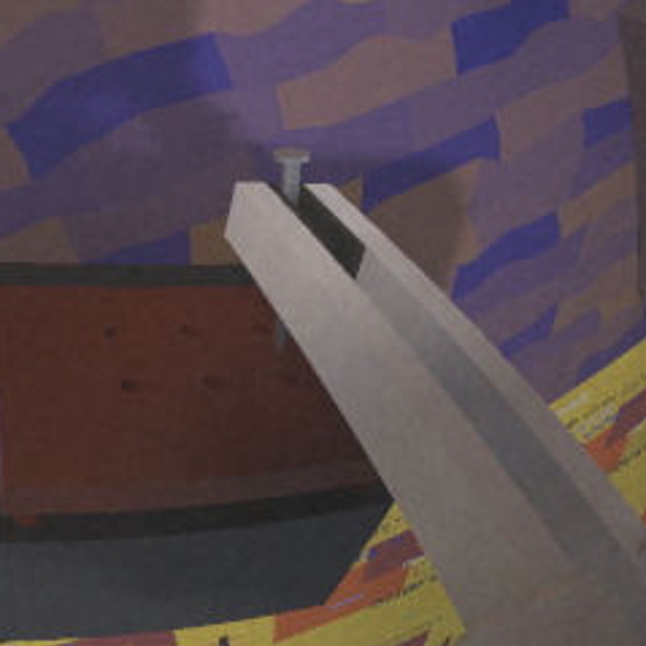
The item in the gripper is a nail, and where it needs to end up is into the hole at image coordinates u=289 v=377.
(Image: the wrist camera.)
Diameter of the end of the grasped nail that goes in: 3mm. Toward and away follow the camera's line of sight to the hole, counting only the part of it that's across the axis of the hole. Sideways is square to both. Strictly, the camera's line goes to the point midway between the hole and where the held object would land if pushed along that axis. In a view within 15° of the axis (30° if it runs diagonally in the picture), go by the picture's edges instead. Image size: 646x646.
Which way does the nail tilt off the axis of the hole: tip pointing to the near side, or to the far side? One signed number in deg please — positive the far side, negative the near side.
-1
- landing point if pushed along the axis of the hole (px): (277, 358)
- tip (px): (279, 353)
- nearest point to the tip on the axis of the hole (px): (291, 372)

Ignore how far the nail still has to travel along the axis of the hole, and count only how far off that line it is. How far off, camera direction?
4.9 mm too far from the camera.

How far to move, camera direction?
4.9 mm toward the camera.
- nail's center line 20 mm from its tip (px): (287, 259)

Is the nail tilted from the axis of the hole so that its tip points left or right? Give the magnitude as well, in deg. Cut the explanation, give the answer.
12 degrees right

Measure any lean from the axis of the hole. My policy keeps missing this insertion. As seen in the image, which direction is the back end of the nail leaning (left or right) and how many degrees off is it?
Left, 12 degrees
